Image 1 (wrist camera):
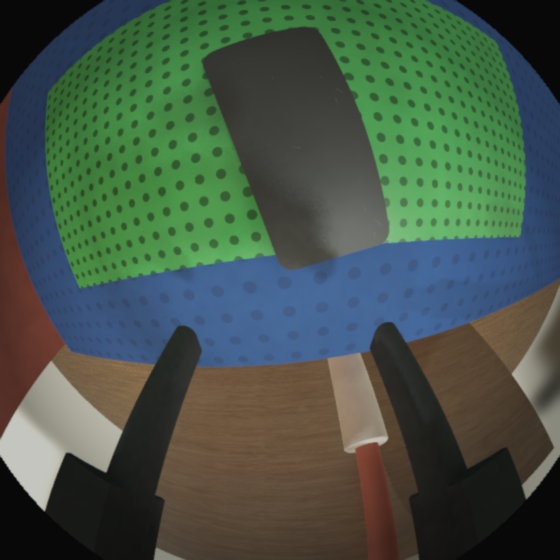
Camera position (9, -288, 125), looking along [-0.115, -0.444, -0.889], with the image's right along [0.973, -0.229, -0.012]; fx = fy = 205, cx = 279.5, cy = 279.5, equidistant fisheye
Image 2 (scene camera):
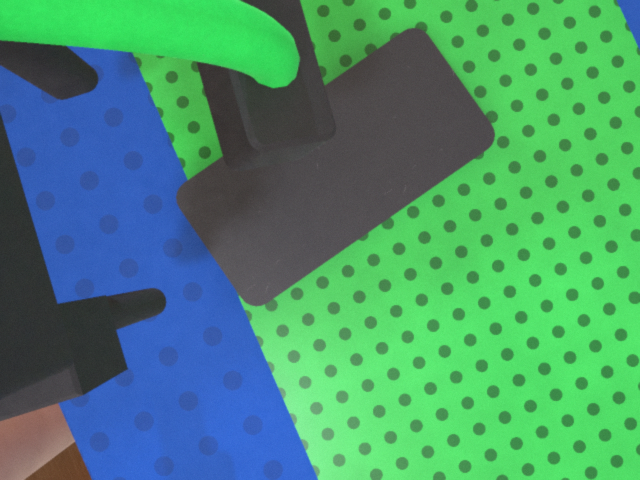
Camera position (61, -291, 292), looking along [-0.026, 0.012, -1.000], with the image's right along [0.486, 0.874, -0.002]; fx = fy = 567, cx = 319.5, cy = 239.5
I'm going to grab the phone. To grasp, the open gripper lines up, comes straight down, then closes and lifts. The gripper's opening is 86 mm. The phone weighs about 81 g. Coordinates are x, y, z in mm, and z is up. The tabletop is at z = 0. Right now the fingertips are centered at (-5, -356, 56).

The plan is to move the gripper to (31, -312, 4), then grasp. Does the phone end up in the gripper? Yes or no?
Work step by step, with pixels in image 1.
Open fingertips: (254, 214) and (390, 217)
Their height above the table: 4 mm
Way in: clear.
The fingers overlap it by 6 mm from their tips.
Width at the pads: 79 mm
Once gripped, the pads press on it about 15° from head-on.
Weight: about 81 g
Center of mass: (300, 134), 49 mm horizontally from the middle of where it's gripped
The pads can hold that.
Answer: Yes

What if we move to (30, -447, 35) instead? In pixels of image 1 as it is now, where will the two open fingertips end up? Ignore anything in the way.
(298, 394) and (394, 382)

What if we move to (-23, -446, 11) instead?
(240, 378) and (332, 376)

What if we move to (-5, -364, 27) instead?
(219, 319) and (356, 316)

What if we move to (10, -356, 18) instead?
(239, 297) and (373, 294)

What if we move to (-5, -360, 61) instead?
(199, 353) and (374, 350)
